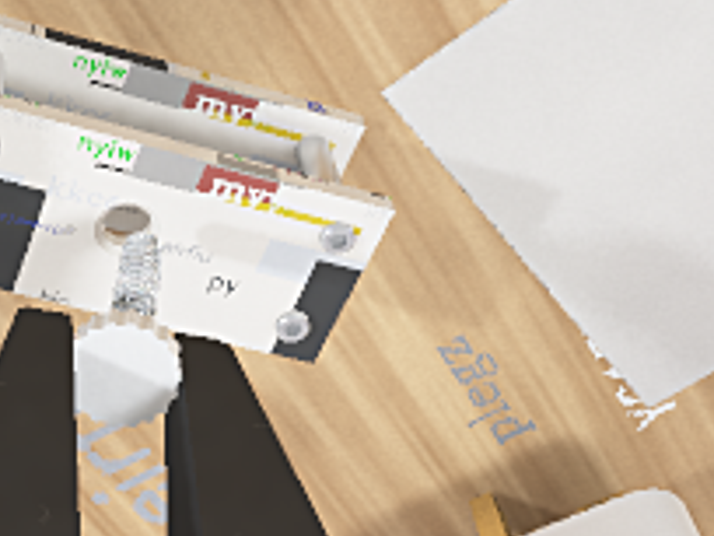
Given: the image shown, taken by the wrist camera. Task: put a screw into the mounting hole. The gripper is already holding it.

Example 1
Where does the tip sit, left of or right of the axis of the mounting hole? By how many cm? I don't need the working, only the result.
Right, 0.18 cm
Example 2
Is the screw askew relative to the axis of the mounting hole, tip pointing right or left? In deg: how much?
Right, 6 degrees
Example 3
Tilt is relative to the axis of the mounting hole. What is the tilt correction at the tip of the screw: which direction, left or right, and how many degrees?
Left, 6°
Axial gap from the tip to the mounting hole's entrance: 0.77 cm
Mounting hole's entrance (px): [127, 230]
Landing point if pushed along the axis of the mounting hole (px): [139, 213]
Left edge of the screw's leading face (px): [123, 250]
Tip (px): [143, 249]
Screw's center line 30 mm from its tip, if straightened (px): [161, 412]
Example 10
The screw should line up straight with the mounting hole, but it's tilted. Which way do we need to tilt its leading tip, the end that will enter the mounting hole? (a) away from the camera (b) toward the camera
b
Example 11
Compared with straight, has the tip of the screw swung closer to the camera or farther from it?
farther
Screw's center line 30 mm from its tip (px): [123, 362]
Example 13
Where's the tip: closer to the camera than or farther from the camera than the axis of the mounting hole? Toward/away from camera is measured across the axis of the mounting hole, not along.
Closer
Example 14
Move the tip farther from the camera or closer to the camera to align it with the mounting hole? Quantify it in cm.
Farther, 0.23 cm
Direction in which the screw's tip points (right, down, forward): [0.11, -0.46, 0.88]
